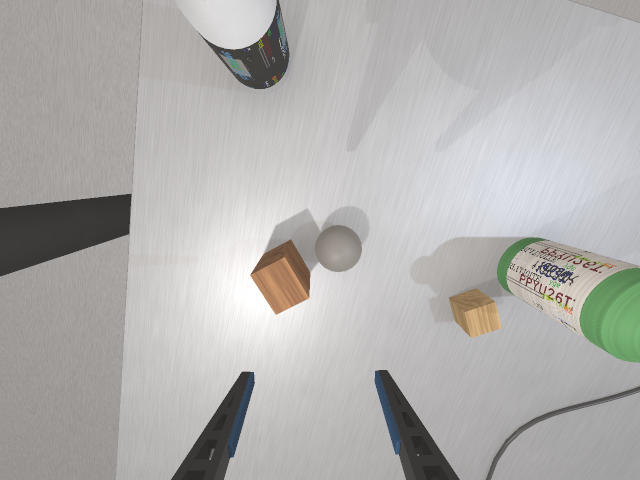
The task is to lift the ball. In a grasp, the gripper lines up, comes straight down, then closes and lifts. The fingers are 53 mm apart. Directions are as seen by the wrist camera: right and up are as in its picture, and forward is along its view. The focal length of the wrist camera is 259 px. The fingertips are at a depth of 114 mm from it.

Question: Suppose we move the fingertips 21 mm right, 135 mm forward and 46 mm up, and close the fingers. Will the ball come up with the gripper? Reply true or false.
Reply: true

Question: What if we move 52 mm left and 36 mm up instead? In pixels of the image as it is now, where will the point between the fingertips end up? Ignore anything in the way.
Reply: (196, 294)
